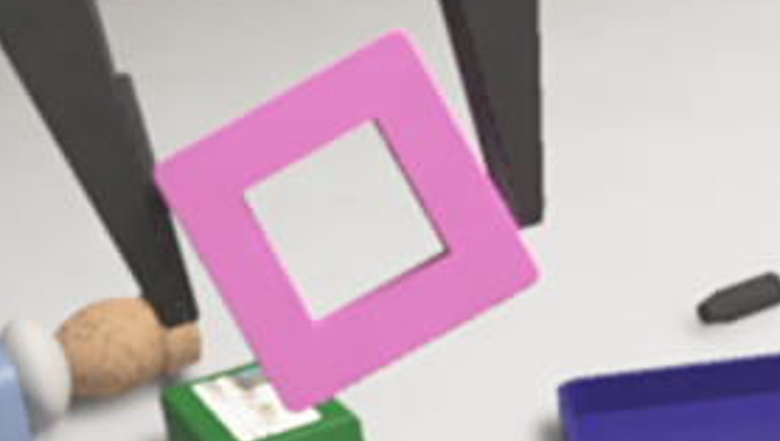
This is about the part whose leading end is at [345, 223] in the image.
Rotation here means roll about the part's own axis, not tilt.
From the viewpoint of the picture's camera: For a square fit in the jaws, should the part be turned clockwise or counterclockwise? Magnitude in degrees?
Clockwise, 13°
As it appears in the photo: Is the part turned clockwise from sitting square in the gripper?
No
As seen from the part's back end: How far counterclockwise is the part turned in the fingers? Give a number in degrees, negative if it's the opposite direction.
-13
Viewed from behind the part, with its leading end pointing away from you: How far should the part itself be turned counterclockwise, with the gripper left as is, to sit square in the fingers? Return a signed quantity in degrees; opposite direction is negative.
+13
